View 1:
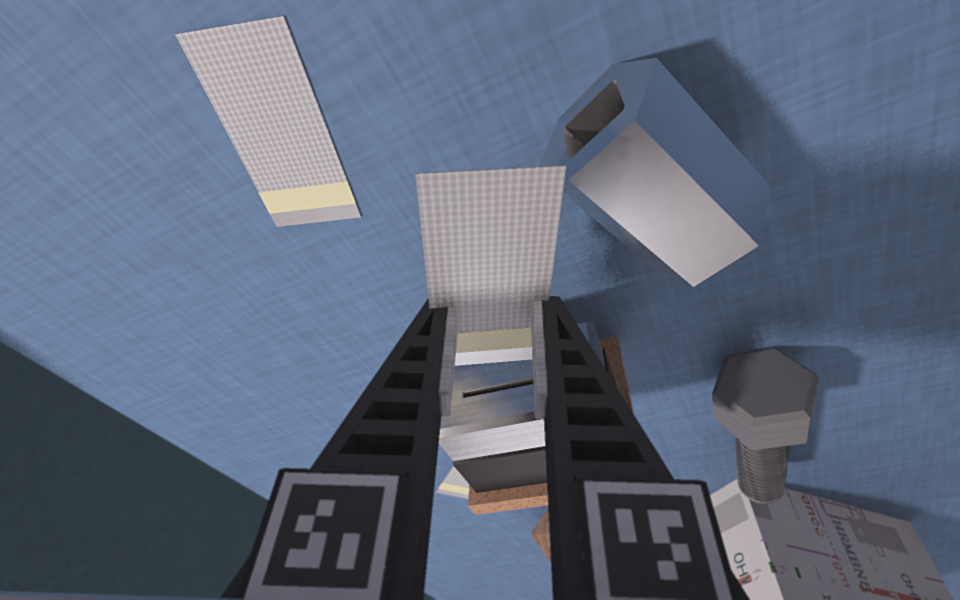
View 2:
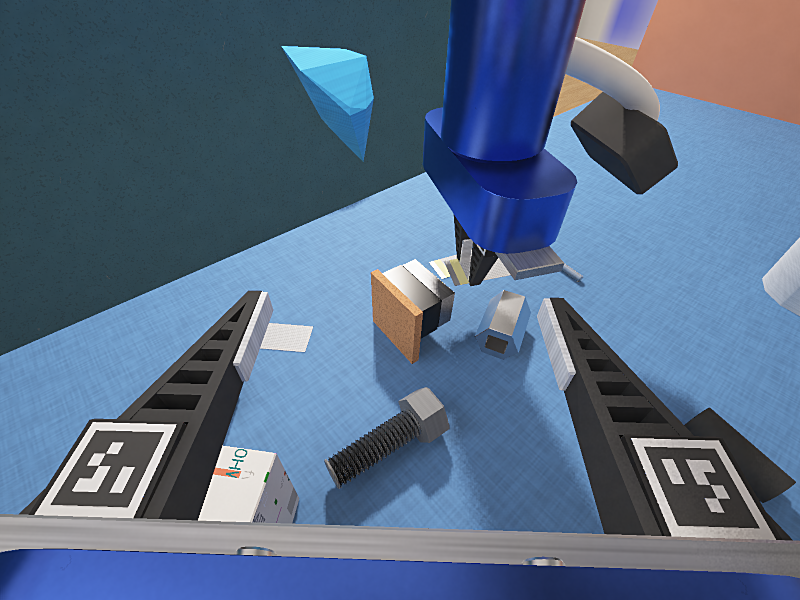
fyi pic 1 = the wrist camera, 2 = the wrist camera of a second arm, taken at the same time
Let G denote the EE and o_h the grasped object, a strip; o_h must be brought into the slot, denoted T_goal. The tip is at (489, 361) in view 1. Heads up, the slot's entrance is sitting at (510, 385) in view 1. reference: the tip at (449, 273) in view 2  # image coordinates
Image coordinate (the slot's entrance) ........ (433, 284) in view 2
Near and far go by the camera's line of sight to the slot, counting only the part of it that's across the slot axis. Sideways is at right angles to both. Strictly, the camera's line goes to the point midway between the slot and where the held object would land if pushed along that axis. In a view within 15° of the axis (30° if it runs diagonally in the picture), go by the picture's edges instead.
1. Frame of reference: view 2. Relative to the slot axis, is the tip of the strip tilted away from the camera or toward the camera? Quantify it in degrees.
away, 14 deg

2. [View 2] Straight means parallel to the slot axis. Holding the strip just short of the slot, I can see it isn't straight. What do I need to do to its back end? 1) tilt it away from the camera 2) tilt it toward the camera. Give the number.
1

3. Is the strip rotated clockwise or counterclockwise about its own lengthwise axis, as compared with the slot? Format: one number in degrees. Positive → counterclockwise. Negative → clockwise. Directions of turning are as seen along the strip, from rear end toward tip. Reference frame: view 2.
+8

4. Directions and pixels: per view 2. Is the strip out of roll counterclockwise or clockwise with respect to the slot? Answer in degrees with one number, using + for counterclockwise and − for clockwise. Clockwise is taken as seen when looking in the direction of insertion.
+8

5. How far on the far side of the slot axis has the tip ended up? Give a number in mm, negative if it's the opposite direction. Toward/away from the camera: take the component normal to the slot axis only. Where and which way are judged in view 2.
-2.5

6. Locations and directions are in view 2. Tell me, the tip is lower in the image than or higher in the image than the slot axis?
higher

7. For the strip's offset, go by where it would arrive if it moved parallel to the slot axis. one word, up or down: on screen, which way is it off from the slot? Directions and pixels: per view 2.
up

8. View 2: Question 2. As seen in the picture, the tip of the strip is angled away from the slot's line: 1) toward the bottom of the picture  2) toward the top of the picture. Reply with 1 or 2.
2

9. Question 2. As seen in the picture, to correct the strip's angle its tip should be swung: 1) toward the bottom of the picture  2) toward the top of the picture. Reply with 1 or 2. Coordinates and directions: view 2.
1

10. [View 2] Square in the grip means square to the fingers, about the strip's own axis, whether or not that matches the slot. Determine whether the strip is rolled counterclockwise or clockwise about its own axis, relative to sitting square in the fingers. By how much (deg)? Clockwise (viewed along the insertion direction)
counterclockwise, 8 deg
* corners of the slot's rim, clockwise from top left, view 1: (463, 392), (558, 372), (559, 377), (463, 397)
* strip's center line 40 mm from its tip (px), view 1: (491, 199)
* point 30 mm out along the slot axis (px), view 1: (458, 295)
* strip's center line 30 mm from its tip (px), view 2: (490, 265)
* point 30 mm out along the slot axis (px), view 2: (467, 267)
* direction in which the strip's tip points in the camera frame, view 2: [-0.97, 0.19, -0.18]
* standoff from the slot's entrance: 13.1 mm
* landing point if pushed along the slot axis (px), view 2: (433, 280)
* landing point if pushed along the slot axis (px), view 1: (509, 396)

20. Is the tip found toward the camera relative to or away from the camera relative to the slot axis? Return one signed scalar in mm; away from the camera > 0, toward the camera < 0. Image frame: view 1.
-2.9

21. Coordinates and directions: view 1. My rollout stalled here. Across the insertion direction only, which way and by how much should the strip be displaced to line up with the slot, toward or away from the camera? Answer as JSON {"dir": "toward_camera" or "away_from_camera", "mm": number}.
{"dir": "away_from_camera", "mm": 2.9}

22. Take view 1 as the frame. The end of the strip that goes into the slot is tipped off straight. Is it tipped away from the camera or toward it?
away
